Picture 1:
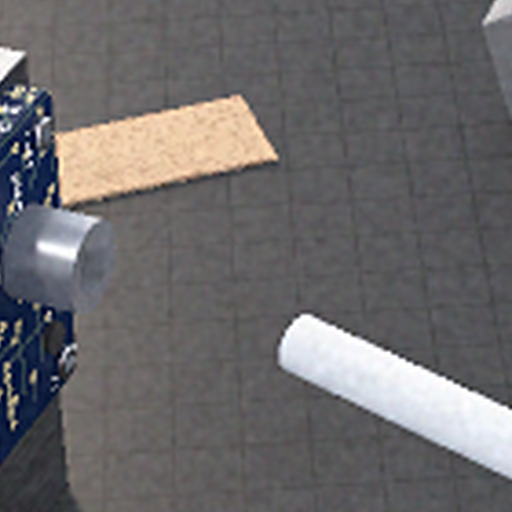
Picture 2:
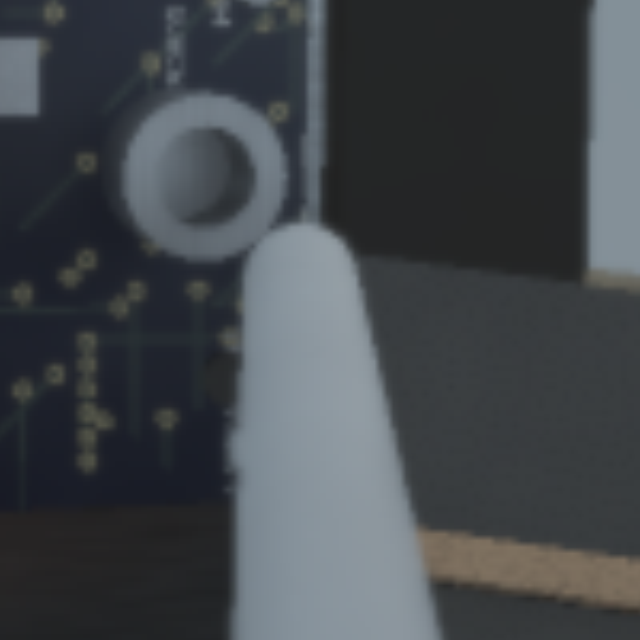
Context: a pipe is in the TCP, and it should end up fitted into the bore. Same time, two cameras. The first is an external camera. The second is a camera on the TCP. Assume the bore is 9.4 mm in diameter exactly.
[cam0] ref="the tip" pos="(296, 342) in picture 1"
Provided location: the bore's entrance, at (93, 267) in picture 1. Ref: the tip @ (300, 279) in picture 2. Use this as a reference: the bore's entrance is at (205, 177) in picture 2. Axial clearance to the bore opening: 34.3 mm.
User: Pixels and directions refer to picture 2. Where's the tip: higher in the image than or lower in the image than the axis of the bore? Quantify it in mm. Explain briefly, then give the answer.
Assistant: Tip at (300, 279), bore at (205, 177)
Gap along the axis ≈ 34.3 mm
Pushed straight in, it lands at (210, 236)
Its miss has a component of 59.4 px toward the bottom of the picture
Scale that way ≈ 10.87 px/mm
Offset = 59.4 / 10.87 = 5.5 mm
=> Lower, 5.5 mm
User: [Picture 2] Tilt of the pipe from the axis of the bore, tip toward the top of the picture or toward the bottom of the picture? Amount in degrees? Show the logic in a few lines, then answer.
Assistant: Tip at (300, 279)
50 mm back along its center line: (312, 404)
If it were straight, that would be at (490, 371)
The difference has a component of 30.1 px toward the bottom of the picture
At about 15.73 px/mm, that's 30.1 / 15.73 = 1.9 mm
Its rear end leans asin(1.9 / 50) = 2° that way, so its tip points toward the top of the picture
=> Up, 2°
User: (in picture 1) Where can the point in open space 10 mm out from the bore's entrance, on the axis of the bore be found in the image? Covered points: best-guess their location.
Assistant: (151, 281)
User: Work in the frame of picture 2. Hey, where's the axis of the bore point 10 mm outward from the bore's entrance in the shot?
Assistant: (229, 186)
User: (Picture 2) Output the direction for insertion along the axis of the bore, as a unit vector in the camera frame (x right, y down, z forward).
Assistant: [-0.22, -0.15, 0.96]
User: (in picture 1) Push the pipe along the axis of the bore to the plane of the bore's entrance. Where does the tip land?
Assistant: (97, 293)
